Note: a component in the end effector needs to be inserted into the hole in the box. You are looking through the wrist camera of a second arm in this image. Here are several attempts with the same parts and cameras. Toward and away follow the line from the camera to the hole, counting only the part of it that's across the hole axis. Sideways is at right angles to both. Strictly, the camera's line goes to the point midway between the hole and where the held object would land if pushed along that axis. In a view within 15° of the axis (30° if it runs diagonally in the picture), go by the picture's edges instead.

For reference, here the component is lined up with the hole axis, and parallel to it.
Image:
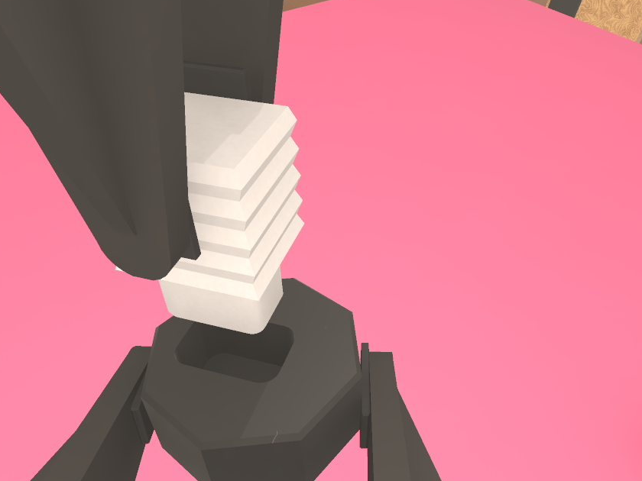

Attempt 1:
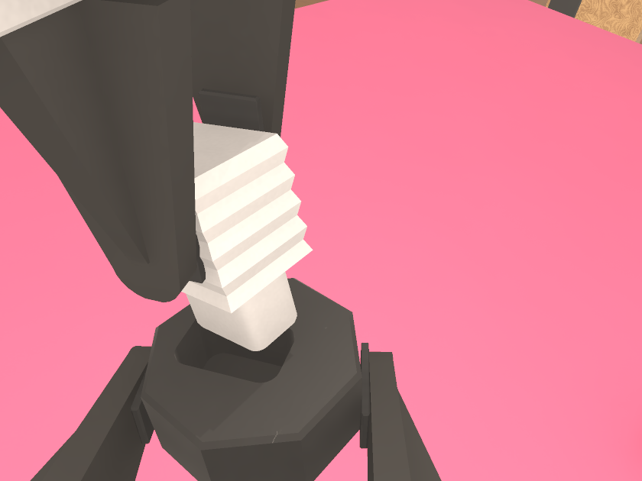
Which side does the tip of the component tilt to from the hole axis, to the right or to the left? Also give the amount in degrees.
Right, 7°

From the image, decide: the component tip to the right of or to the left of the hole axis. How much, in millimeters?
Right, 3.0 mm

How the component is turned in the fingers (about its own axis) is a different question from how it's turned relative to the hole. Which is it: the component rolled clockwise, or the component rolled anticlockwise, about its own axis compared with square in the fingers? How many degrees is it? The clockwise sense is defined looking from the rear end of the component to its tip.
Clockwise, 20°

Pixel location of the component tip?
(247, 321)

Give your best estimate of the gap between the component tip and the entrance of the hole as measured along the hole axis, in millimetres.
4.3 mm

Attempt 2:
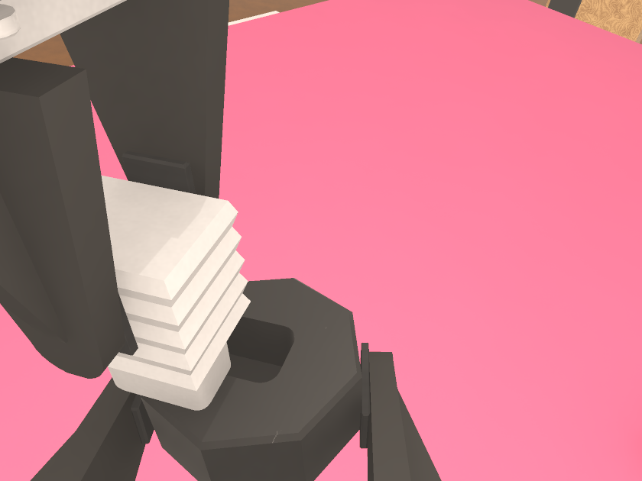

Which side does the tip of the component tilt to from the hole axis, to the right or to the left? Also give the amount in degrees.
Left, 1°

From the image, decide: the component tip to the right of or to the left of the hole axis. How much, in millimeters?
Left, 12.0 mm

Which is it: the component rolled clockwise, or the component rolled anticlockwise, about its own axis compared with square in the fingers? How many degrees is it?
0°

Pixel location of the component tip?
(174, 375)

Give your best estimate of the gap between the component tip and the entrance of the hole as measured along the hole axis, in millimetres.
0.4 mm

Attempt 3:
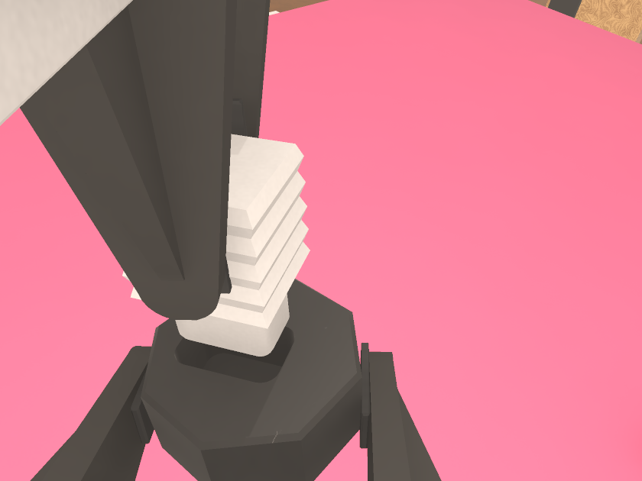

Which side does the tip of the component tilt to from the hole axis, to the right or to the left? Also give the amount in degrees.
0°

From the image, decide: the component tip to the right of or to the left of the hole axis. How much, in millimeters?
Right, 0.7 mm

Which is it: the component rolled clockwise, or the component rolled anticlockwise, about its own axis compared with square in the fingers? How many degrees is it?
Clockwise, 15°

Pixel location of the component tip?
(235, 325)

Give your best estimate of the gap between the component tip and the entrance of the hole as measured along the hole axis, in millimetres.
5.1 mm

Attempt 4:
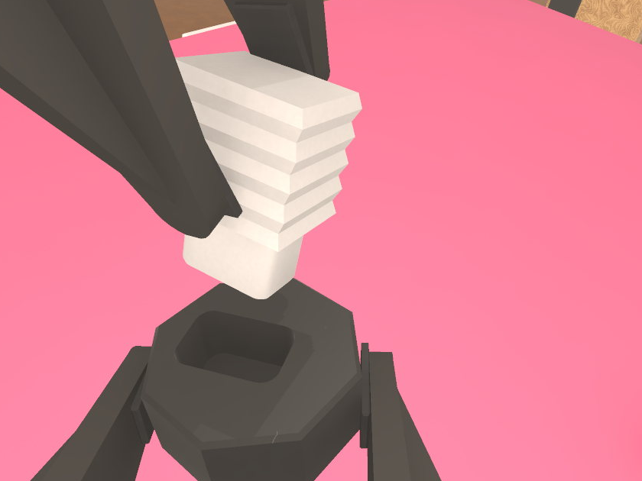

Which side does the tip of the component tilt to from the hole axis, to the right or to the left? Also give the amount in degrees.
Left, 16°

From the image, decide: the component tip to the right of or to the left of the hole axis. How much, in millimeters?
Right, 3.3 mm

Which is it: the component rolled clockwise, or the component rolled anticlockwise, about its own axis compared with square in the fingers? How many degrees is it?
Clockwise, 4°

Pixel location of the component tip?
(238, 268)

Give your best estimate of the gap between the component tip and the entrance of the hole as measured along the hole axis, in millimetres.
14.8 mm

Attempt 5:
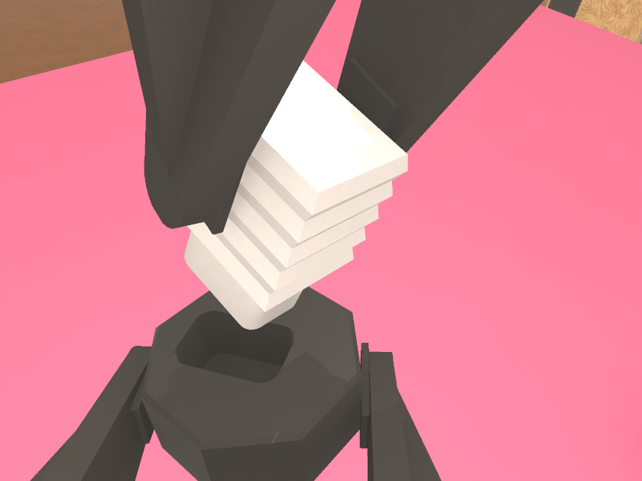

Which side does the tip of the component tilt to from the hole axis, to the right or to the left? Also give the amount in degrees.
Left, 20°

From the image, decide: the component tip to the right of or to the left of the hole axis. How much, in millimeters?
Right, 2.8 mm

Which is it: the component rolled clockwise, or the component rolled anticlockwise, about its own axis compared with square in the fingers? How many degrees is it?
Anticlockwise, 10°

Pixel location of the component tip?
(239, 281)

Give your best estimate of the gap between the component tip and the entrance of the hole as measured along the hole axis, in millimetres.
17.9 mm

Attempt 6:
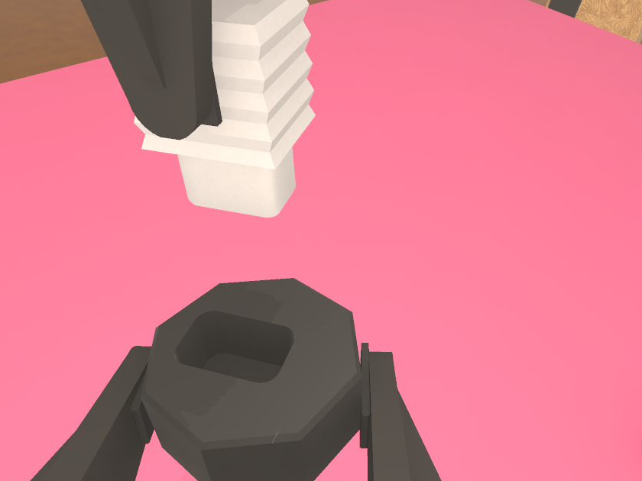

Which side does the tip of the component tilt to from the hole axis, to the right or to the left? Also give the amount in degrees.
Right, 1°

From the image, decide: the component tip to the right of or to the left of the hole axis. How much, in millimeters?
Right, 6.4 mm

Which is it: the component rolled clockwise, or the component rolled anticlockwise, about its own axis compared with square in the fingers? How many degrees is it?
0°

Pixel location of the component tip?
(243, 195)

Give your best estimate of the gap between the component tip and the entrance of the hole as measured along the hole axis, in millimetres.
22.4 mm

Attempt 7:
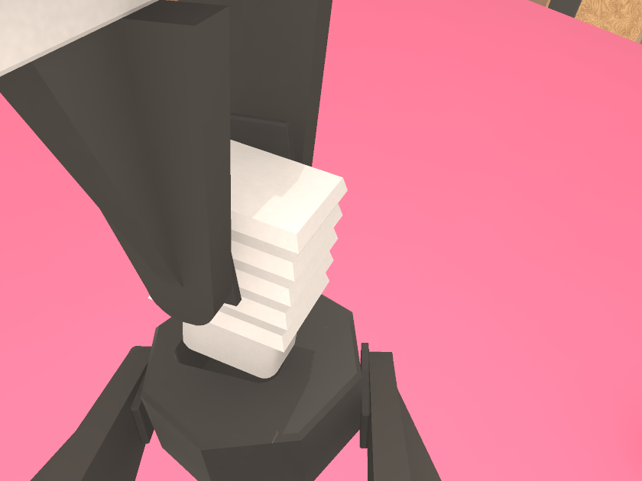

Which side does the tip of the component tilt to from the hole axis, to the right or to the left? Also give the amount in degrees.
Left, 11°

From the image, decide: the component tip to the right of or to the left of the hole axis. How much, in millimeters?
Right, 0.8 mm

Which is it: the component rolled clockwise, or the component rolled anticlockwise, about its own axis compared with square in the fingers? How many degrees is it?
0°

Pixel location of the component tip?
(239, 343)

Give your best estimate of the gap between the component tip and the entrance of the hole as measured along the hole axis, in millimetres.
3.2 mm
